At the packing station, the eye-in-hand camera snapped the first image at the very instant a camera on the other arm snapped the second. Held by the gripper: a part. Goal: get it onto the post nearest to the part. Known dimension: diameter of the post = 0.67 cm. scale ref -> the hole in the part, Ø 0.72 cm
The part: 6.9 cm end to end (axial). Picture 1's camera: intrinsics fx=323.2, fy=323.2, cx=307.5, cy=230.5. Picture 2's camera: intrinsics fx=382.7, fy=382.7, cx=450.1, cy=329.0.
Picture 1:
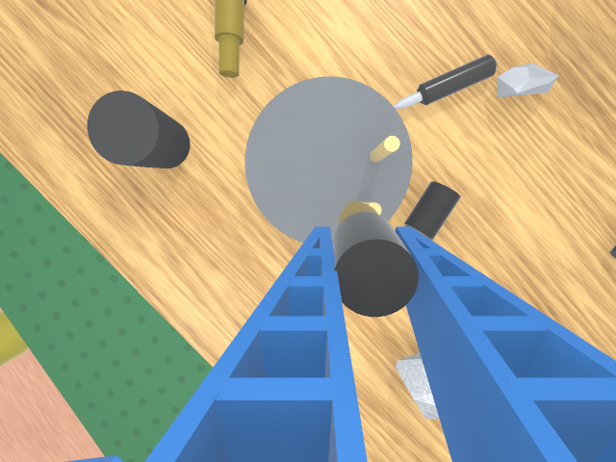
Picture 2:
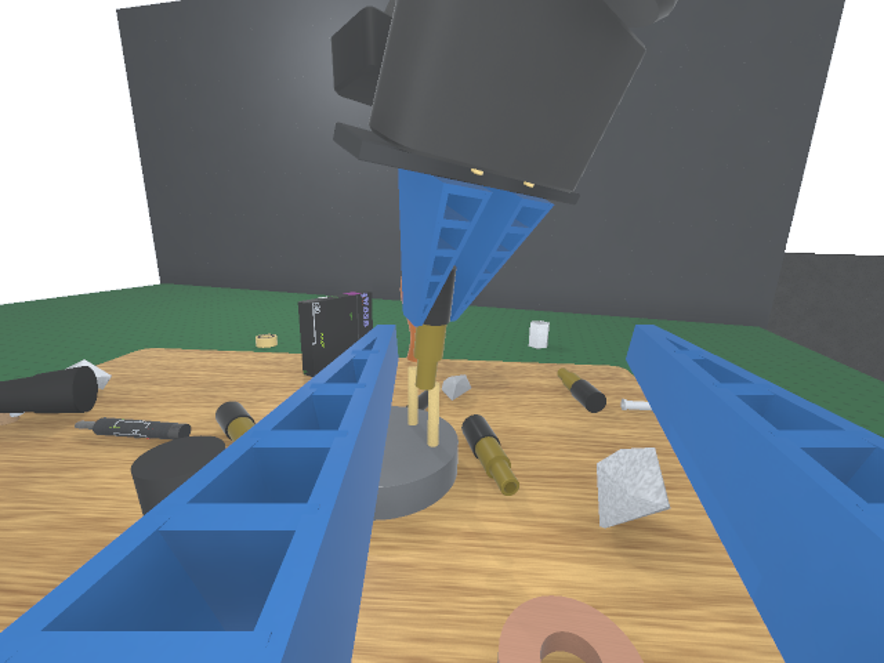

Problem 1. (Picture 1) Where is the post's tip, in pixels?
[373, 210]

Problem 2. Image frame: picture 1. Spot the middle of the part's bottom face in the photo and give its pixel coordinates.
[355, 213]

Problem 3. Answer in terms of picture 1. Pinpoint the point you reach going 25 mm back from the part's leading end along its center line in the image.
[360, 228]

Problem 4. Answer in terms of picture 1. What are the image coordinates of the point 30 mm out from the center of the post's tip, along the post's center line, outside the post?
[388, 213]

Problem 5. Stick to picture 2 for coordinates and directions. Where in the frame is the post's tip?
[434, 383]

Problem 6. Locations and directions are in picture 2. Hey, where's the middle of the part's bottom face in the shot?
[425, 385]

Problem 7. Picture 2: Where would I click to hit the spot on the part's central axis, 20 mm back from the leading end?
[428, 353]

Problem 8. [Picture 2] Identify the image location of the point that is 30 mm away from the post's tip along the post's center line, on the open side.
[434, 334]

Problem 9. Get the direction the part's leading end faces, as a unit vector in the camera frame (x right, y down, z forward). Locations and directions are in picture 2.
[-0.11, 0.91, 0.39]

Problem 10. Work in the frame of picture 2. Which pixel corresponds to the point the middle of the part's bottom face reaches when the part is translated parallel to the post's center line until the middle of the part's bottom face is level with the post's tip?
[425, 388]

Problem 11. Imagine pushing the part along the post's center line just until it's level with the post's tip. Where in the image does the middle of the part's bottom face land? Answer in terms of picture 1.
[355, 213]

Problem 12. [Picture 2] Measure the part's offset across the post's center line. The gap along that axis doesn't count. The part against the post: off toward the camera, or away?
toward the camera

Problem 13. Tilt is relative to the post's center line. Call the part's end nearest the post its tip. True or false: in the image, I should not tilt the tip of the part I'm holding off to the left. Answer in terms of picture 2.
True

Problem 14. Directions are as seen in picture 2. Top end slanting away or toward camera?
toward
